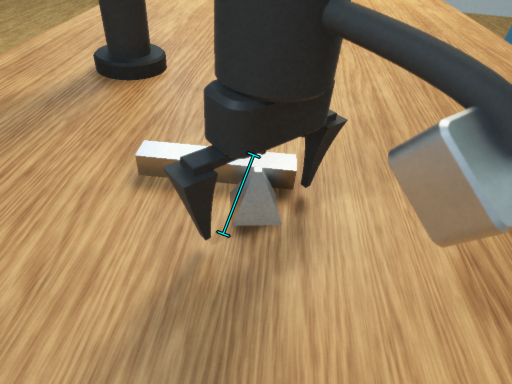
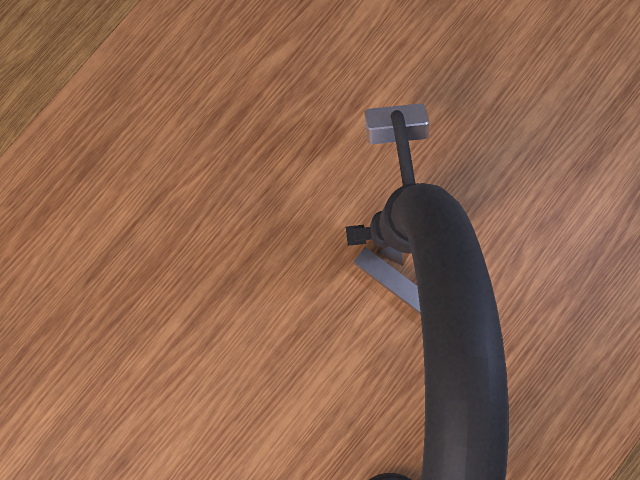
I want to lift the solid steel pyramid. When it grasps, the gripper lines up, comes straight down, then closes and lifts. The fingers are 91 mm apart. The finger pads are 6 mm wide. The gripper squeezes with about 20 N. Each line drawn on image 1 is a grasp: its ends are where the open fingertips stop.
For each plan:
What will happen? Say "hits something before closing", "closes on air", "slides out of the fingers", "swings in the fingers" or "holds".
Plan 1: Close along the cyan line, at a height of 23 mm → slides out of the fingers
